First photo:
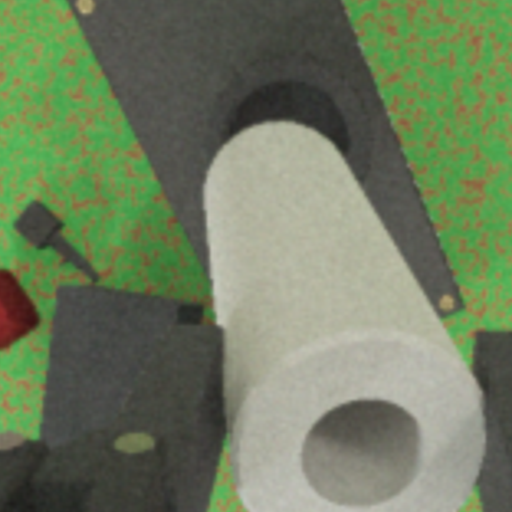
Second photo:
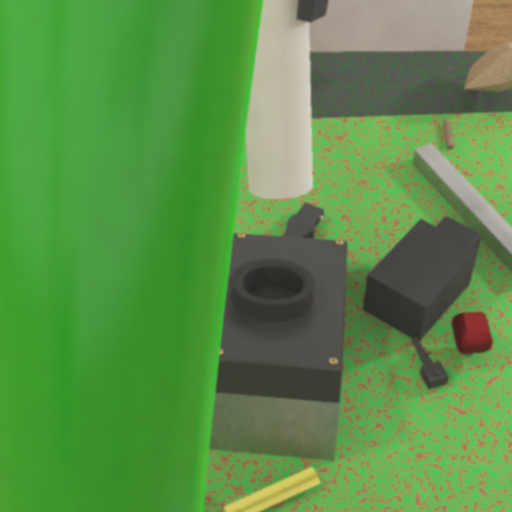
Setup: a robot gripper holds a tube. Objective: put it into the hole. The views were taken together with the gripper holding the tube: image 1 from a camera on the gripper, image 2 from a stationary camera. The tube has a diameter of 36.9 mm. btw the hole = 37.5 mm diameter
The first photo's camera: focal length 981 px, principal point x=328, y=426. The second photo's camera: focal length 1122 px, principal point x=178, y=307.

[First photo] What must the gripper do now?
Tilt the tube's tail end 8° left and 5° up in the image, pivoting on its leading end. Shift the tube 3.8 mm up in the image. Then push it straight in.
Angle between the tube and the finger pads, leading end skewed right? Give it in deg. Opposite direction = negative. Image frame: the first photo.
-9
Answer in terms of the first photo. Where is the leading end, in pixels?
x=279, y=197
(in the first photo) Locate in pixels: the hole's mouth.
x=288, y=145
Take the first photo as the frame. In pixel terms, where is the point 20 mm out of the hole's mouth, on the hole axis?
x=285, y=155
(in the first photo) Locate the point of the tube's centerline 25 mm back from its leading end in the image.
x=289, y=228
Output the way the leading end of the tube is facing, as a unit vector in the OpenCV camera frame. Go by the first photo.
[-0.14, -0.48, 0.86]
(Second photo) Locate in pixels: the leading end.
x=280, y=187
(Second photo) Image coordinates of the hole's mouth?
x=272, y=280
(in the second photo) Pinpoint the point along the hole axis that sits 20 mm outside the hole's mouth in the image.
x=274, y=252
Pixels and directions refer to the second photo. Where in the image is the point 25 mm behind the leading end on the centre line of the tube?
x=279, y=146
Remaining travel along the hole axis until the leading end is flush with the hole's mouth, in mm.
62.3 mm
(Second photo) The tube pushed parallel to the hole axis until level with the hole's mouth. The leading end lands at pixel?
x=275, y=277
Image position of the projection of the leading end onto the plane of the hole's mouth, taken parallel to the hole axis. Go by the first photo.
x=288, y=158
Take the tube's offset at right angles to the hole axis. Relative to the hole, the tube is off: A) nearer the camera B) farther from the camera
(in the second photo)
B
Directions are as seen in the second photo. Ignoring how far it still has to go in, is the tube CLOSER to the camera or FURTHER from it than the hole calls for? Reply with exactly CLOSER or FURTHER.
FURTHER
